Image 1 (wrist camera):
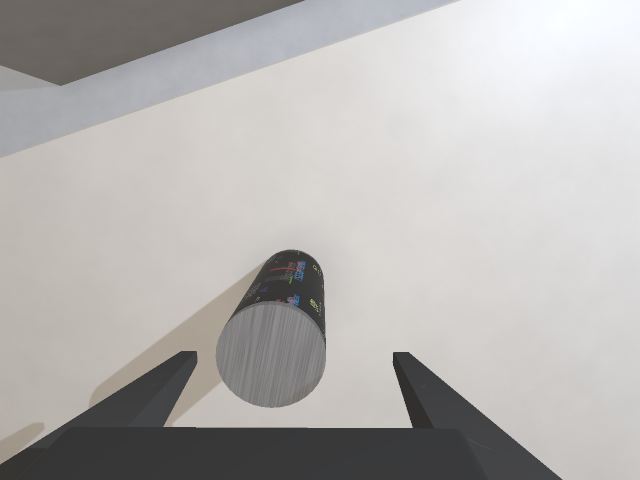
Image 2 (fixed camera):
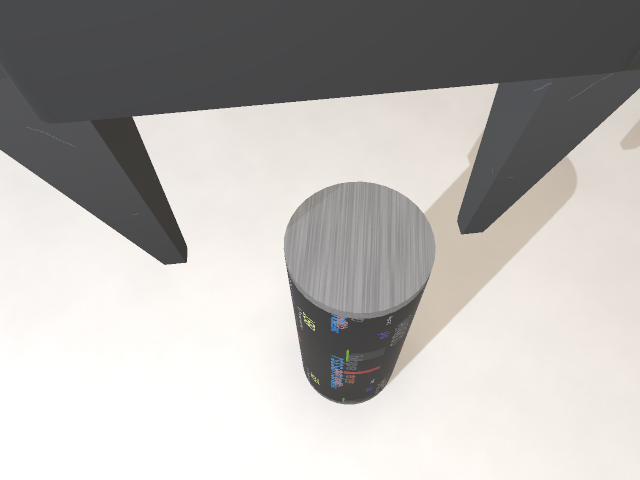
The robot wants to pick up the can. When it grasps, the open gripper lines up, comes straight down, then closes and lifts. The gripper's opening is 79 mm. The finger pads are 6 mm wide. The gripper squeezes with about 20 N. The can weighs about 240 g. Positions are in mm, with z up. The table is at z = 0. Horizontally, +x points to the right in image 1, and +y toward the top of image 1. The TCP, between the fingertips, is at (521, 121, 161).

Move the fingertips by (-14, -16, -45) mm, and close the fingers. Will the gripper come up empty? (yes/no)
no

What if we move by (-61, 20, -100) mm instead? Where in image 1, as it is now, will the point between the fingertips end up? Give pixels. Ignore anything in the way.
(211, 256)

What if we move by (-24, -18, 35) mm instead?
(214, 460)
